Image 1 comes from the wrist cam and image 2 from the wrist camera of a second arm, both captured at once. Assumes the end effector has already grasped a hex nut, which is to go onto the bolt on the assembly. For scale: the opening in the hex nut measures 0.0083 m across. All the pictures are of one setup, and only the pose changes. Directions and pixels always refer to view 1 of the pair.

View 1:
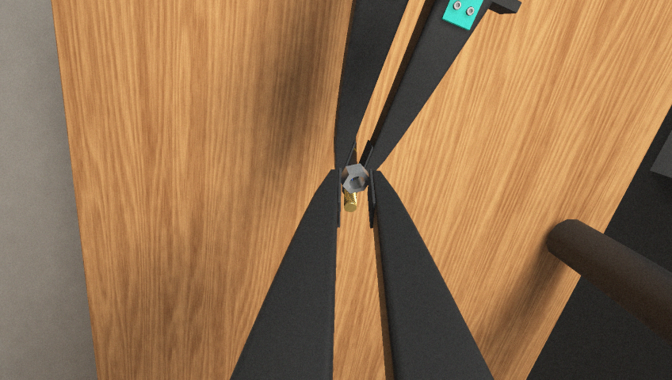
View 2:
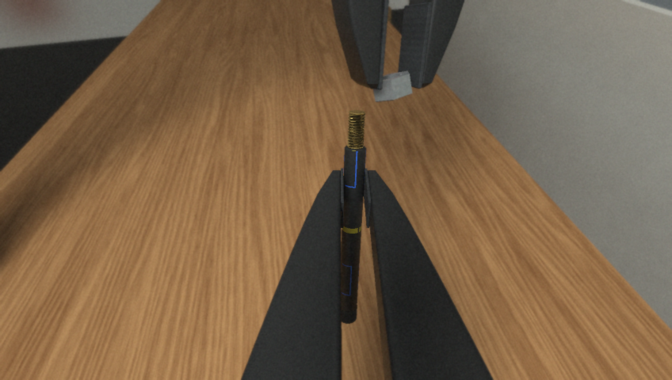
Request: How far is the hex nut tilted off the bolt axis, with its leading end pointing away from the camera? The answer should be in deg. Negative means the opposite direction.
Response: -5

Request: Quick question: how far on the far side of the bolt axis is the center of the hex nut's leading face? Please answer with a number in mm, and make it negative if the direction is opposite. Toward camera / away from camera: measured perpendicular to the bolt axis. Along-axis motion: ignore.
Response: -33.4

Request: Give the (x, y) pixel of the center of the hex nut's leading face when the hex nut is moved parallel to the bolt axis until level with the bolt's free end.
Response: (352, 161)

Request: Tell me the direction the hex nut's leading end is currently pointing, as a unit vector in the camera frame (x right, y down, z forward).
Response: [-0.23, -0.67, 0.70]

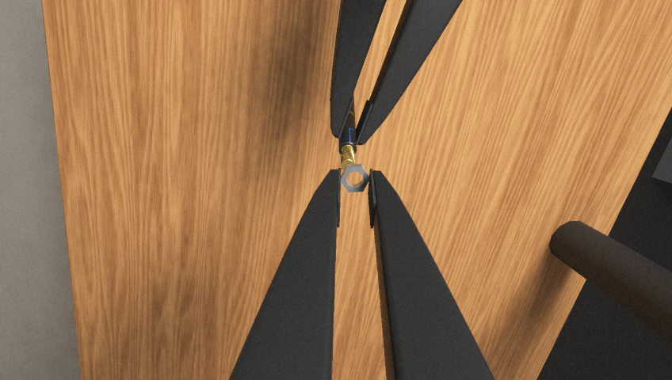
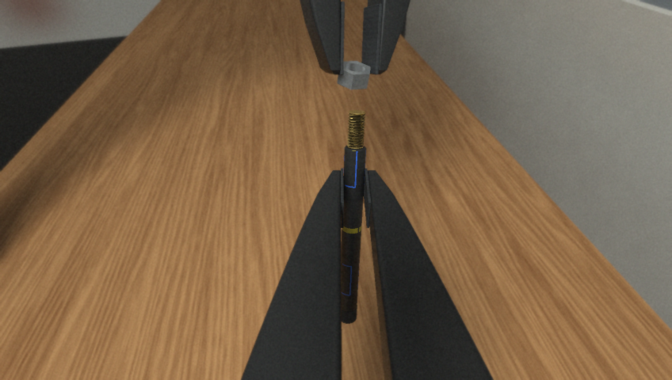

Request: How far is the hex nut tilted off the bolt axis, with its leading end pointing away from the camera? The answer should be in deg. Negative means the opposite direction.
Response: 19

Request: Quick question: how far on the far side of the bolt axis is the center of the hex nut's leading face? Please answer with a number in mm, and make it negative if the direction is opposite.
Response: -1.7

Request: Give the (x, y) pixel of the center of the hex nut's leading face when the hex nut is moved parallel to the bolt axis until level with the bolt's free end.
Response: (354, 162)

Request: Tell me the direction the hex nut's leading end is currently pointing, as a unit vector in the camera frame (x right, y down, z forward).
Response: [0.01, -0.30, 0.95]

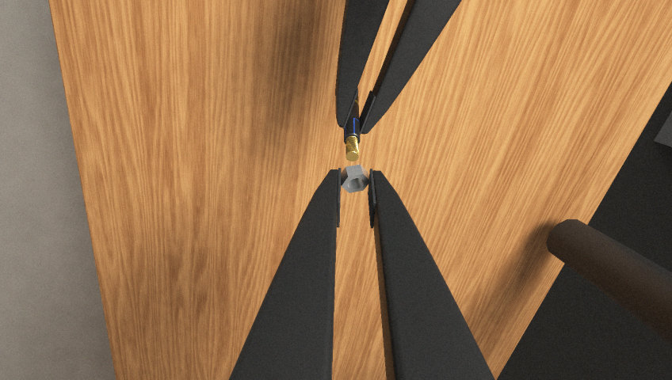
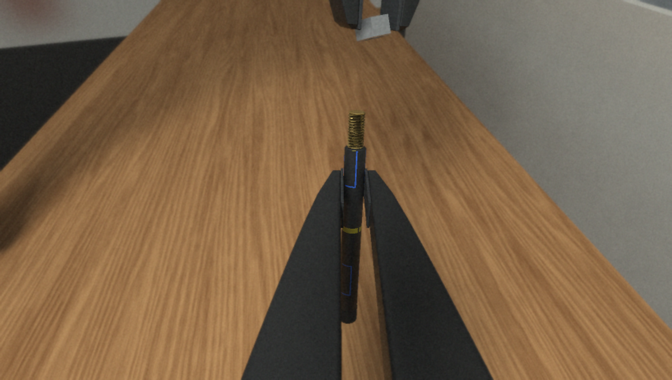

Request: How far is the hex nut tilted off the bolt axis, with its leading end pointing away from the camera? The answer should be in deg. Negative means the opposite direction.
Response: -8

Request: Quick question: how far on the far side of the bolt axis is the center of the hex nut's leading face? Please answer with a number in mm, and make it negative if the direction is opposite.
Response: -12.8

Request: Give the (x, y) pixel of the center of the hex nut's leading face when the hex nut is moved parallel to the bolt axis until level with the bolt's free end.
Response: (352, 139)

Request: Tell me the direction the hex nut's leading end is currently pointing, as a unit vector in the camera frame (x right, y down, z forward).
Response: [-0.18, -0.77, 0.62]

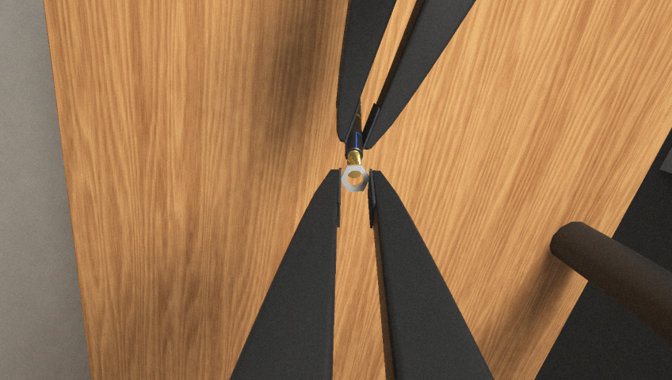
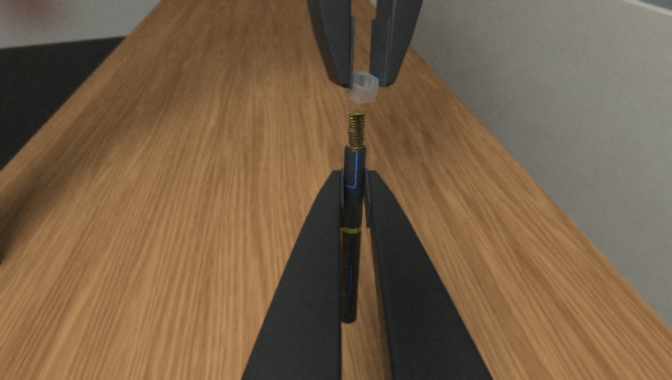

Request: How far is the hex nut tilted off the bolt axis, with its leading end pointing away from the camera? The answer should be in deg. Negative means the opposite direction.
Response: 29

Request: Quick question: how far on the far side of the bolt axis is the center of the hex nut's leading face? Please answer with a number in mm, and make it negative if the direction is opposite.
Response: -3.1

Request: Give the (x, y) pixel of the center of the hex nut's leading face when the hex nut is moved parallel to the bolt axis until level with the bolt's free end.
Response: (354, 167)

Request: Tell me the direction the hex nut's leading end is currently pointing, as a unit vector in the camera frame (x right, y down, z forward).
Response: [-0.01, -0.17, 0.98]

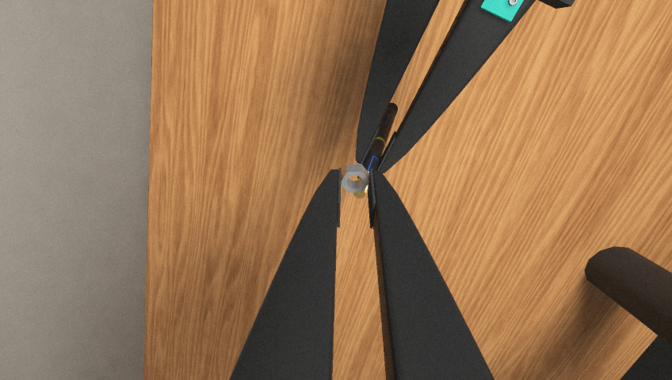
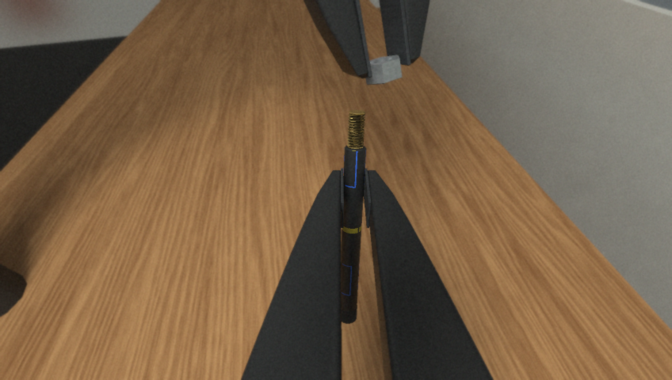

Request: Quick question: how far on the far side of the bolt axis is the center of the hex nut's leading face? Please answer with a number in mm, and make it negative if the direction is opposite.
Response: -24.6

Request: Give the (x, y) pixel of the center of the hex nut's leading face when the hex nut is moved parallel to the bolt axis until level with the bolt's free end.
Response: (362, 157)

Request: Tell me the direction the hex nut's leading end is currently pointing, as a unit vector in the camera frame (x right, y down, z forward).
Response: [0.02, -0.62, 0.78]

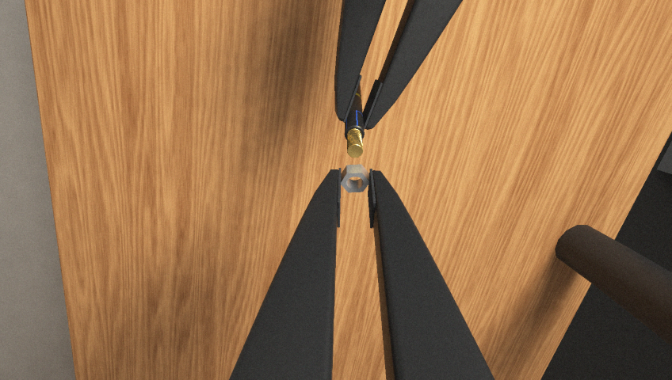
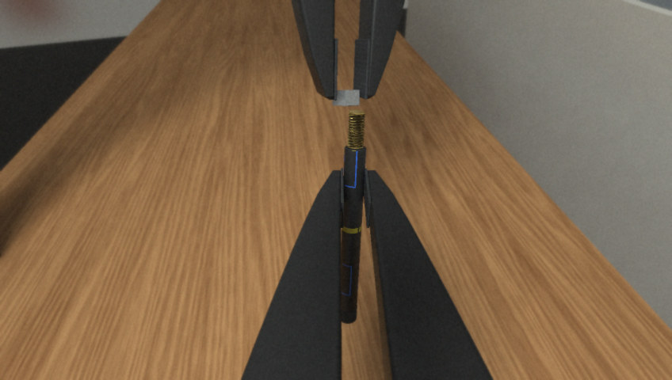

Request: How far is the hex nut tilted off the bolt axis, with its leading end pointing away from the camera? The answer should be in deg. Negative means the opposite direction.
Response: -6

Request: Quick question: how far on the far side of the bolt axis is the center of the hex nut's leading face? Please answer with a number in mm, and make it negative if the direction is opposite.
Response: 12.8

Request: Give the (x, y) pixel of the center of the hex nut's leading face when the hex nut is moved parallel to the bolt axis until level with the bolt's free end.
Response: (354, 173)

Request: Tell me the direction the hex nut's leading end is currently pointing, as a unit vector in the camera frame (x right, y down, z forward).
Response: [0.02, -0.69, 0.72]
